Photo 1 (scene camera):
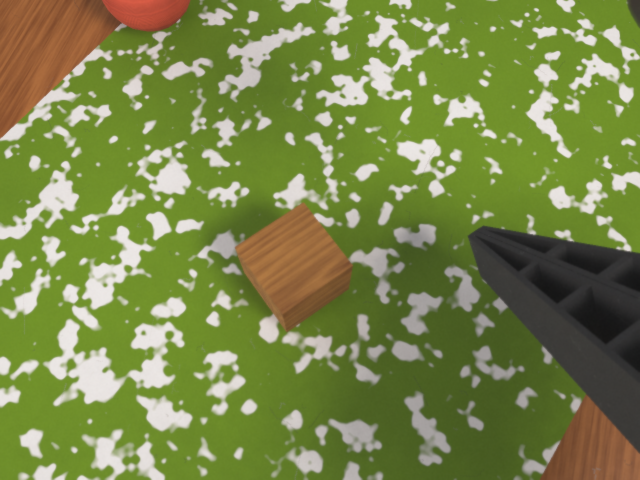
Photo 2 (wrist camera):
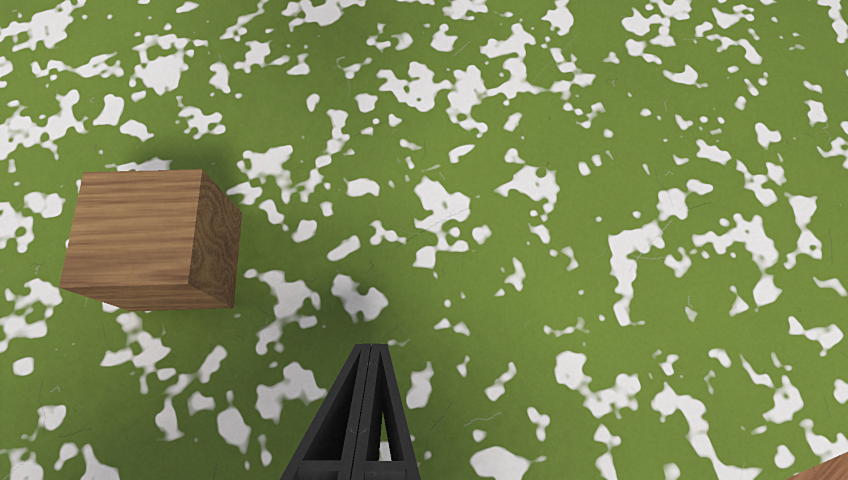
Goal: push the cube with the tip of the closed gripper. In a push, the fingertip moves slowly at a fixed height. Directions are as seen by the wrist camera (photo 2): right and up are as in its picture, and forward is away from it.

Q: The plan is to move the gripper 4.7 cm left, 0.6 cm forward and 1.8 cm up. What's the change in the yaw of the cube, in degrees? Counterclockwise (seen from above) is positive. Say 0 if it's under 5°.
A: -17

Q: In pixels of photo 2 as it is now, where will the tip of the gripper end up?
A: (166, 286)
